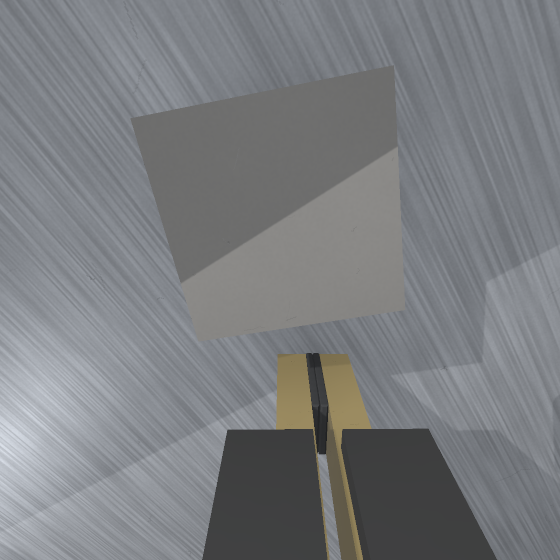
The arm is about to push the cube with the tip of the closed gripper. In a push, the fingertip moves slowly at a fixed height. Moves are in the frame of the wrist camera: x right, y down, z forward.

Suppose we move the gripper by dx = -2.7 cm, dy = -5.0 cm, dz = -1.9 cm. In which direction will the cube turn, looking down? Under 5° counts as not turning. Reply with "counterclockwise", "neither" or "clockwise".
clockwise

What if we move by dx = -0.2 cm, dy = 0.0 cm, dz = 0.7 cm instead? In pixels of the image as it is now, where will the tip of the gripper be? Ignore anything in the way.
[305, 369]

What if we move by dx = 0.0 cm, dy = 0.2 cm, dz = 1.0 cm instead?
[309, 373]
